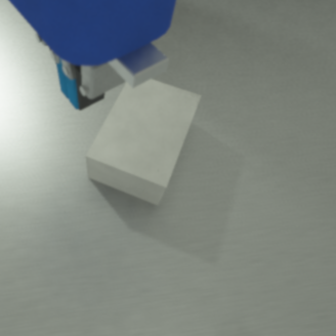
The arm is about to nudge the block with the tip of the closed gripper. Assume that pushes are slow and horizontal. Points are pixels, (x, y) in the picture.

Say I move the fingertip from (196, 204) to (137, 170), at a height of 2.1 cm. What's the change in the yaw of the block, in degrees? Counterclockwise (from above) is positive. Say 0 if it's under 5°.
-36
